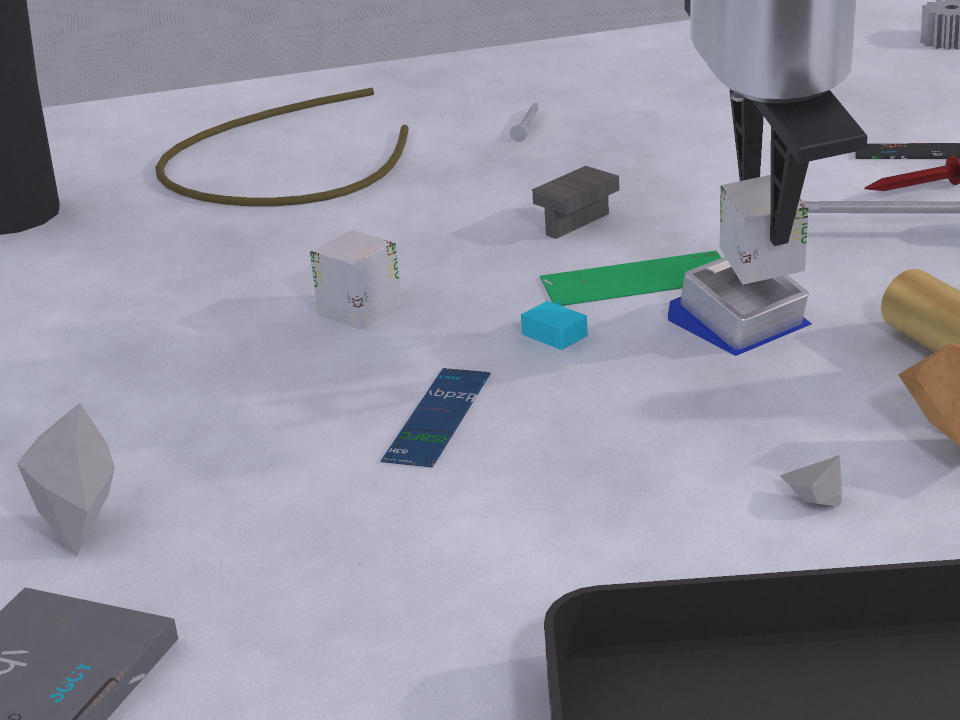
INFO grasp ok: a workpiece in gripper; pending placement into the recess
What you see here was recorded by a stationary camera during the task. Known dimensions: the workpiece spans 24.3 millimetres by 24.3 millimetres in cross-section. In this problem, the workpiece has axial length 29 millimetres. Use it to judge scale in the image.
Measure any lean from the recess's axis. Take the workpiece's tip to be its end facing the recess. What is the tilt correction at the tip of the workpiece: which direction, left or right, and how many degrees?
Left, 8°
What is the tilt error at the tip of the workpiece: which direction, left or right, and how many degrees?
Right, 8°
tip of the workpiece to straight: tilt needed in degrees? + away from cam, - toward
-2°
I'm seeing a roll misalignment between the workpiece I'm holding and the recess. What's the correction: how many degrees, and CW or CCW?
20° CCW
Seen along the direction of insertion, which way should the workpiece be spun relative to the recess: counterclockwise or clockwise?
It should be spun counterclockwise.
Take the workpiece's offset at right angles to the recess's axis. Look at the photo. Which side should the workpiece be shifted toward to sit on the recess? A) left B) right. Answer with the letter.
A
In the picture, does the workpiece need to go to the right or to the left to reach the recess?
It needs to go to the left.
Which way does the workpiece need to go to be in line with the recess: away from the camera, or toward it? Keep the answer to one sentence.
It needs to go away from the camera.
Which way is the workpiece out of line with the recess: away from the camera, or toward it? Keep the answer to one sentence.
It is out of line toward the camera.
